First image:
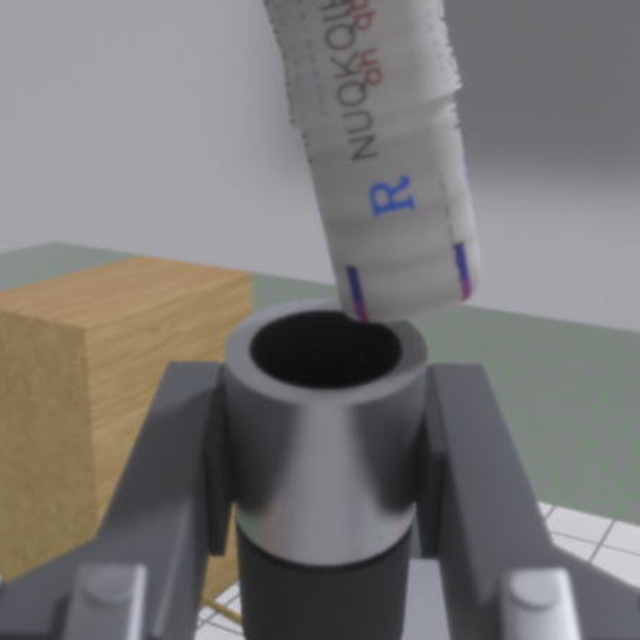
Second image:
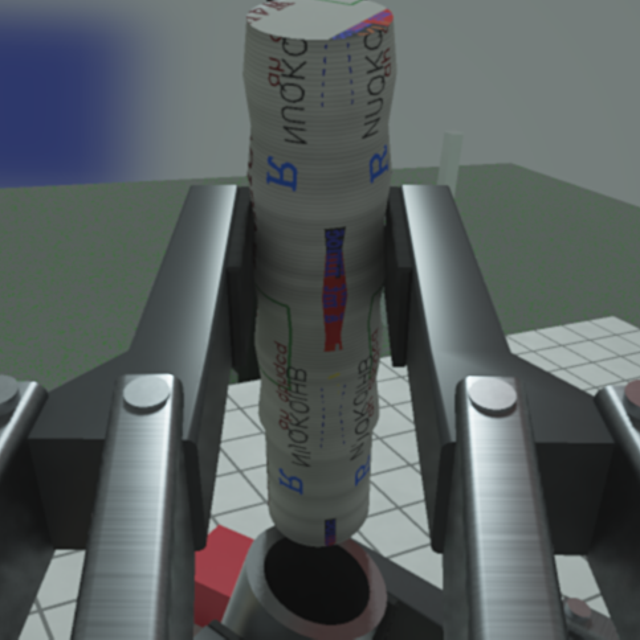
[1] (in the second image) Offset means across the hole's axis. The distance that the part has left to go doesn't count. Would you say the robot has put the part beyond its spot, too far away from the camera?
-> Yes
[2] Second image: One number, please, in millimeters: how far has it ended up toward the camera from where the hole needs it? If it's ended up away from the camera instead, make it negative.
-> -12.6 mm
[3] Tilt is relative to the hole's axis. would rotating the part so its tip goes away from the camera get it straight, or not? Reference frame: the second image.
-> no
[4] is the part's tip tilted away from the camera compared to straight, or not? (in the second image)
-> yes
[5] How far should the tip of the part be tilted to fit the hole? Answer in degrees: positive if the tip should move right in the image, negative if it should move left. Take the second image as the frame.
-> -15°
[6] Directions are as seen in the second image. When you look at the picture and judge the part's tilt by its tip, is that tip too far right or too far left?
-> The tip is too far right.
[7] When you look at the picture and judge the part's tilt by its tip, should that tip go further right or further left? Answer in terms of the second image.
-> The tip should go further left.
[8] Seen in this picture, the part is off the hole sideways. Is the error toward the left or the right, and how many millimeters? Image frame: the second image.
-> Toward the left, 4.5 mm
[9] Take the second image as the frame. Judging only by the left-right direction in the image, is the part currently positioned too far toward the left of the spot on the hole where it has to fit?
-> Yes
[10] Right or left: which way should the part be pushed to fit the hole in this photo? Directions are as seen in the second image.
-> It should be pushed to the right.
